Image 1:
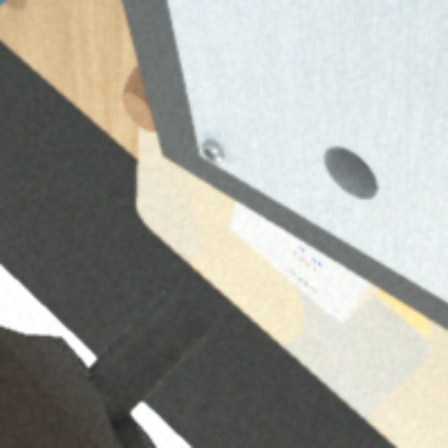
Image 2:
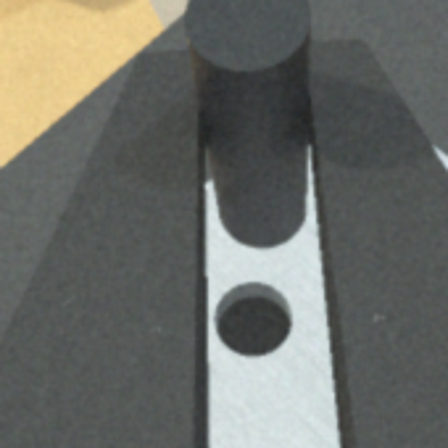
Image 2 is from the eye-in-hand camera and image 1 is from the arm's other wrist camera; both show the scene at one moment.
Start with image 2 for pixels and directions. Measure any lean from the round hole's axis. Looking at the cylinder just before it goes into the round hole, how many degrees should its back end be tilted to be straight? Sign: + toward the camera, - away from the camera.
-2°
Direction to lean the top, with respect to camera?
Away from the camera.
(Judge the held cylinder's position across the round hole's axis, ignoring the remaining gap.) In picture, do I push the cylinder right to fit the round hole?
No
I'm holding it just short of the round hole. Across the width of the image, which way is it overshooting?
To the right.
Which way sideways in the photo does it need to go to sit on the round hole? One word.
left
